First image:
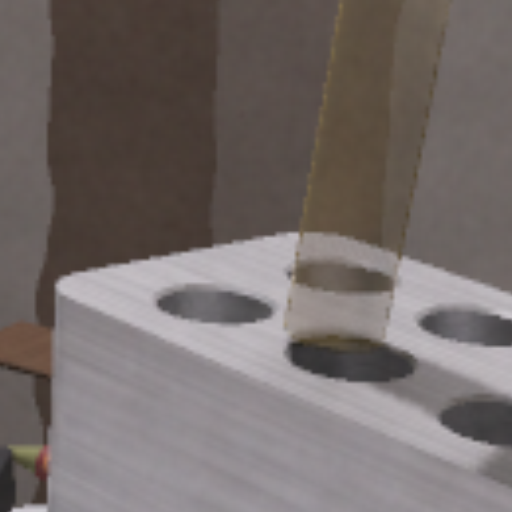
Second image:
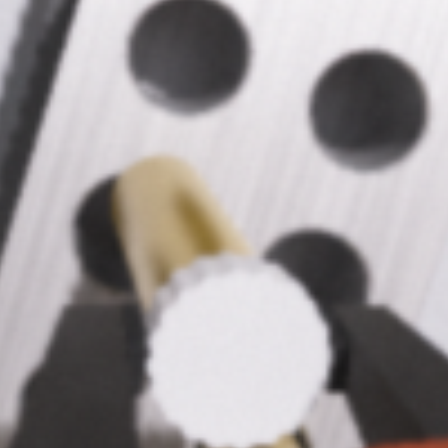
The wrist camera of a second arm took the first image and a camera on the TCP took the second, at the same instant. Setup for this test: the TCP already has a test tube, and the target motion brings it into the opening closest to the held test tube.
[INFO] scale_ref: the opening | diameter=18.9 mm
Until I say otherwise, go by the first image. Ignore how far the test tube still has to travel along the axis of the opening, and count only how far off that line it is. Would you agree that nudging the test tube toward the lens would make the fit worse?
No
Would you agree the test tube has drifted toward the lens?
No
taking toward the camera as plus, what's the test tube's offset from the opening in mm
-6 mm
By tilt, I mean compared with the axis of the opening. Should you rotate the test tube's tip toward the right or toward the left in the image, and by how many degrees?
Toward the right, 4°
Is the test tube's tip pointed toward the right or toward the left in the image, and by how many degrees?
Toward the left, 4°
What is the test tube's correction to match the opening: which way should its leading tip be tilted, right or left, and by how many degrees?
Right, 4 degrees
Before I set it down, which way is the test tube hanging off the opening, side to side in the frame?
Left
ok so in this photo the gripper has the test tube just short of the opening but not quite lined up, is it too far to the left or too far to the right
too far to the left
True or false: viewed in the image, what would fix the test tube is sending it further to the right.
True
